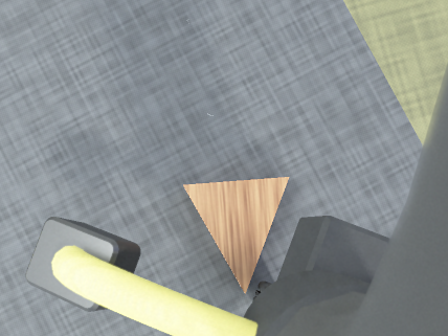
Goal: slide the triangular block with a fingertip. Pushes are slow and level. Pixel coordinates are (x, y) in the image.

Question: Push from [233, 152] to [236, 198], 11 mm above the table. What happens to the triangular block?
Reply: It slides along with almost no turn.
